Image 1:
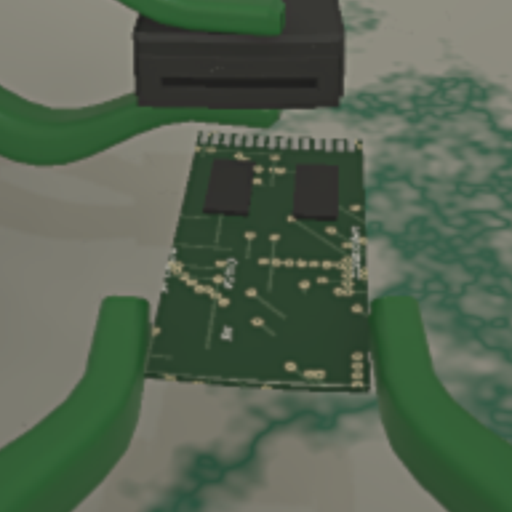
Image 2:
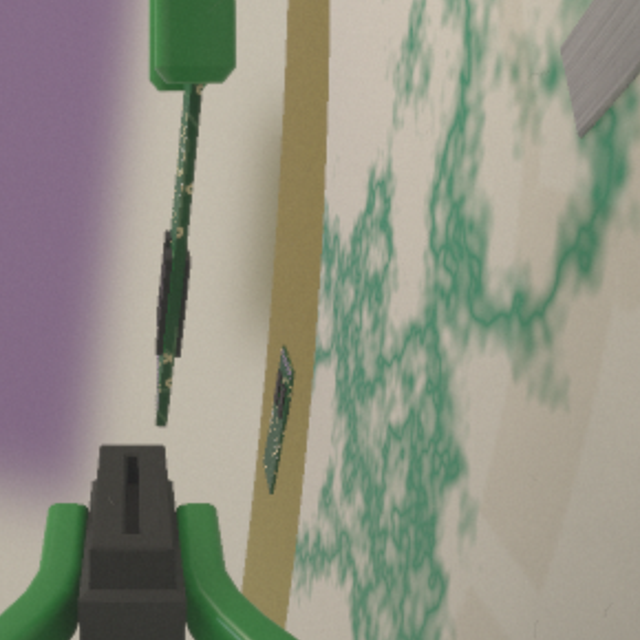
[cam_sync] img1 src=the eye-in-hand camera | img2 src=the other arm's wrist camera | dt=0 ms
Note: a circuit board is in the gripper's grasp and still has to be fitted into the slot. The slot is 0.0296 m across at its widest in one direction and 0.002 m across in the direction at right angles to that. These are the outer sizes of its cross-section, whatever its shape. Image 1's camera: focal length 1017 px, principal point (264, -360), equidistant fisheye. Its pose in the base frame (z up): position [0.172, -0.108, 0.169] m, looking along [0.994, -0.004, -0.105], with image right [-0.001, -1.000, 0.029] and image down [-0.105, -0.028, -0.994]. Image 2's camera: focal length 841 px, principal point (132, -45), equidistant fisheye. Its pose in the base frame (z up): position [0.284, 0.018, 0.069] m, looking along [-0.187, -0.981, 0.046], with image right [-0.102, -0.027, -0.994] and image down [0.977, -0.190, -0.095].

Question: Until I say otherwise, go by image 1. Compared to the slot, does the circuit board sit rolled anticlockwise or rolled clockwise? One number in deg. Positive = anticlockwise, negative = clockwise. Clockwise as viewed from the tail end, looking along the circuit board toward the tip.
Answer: -2
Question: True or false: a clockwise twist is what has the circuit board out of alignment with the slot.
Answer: True
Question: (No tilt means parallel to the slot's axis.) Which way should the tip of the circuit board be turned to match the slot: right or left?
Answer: Left
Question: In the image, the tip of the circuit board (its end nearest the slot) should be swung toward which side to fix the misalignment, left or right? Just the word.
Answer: left
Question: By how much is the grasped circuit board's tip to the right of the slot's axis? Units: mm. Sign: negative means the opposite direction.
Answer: 7.8
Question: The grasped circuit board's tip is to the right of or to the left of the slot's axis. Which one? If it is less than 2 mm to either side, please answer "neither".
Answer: Right
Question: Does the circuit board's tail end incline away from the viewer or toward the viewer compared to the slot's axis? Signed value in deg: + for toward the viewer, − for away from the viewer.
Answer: -5
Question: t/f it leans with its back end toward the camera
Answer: false
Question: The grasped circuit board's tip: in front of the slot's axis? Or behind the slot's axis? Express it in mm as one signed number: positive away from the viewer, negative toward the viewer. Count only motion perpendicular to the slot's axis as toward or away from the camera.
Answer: 4.5
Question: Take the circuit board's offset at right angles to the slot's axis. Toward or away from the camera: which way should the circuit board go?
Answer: Toward the camera
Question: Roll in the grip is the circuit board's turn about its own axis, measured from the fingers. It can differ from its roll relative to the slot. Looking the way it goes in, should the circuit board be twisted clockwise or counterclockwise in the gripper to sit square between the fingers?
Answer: It should be twisted counterclockwise in the gripper.
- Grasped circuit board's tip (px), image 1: (280, 139)
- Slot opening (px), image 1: (238, 84)
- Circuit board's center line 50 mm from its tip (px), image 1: (261, 328)
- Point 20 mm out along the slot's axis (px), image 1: (235, 131)
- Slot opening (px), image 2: (132, 489)
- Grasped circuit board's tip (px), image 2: (161, 390)
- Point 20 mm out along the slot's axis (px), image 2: (132, 372)
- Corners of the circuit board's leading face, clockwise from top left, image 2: (156, 359), (165, 359), (166, 427), (155, 426)
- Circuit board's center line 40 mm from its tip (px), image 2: (186, 147)
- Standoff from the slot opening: 14.4 mm
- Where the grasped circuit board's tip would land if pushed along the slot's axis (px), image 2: (160, 469)
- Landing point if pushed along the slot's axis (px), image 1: (279, 104)
